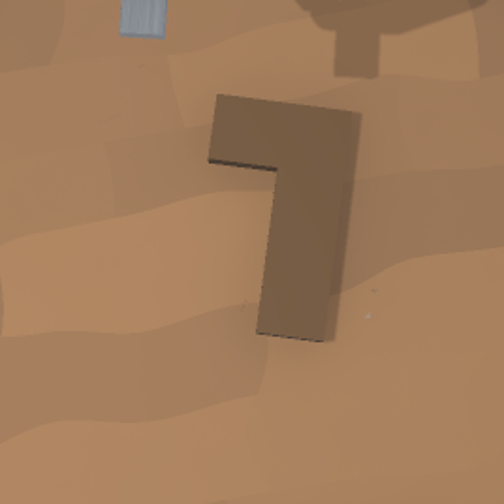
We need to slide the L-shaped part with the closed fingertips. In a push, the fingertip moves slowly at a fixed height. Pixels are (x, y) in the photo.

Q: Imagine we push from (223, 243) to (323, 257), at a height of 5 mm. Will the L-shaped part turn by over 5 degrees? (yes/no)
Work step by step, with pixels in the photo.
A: In the photo, it goes mostly right.
The center of mass is at (290, 201).
The push's line passes below the center of mass.
Pushing right, below the center of mass, turns it counterclockwise.
Answer: yes
